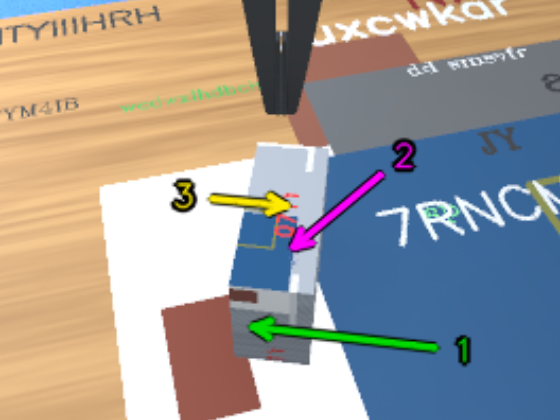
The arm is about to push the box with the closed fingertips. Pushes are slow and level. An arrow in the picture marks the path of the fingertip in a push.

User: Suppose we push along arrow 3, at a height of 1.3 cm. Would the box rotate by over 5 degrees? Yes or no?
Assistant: Yes
